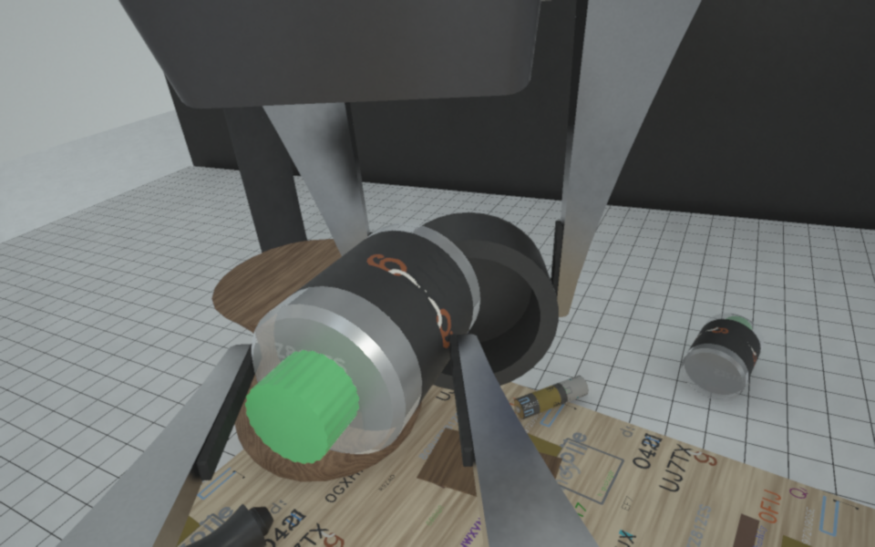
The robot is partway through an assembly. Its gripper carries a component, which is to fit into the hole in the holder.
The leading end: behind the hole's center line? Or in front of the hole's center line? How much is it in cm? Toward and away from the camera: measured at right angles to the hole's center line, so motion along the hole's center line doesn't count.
2.2 cm in front
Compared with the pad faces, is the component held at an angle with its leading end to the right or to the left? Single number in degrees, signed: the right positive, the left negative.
26
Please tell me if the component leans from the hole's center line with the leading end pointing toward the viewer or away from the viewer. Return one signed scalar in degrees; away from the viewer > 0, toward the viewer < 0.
0
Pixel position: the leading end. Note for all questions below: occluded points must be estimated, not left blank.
(418, 284)
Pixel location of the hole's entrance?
(469, 321)
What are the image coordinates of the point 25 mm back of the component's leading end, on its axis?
(377, 327)
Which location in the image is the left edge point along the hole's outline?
(399, 321)
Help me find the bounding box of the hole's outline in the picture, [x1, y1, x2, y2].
[399, 258, 540, 377]
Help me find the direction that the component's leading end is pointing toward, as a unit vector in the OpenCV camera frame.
[0.39, -0.43, 0.81]
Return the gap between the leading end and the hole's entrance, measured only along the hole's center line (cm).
1.5
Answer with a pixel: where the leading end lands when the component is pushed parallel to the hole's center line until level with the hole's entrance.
(420, 261)
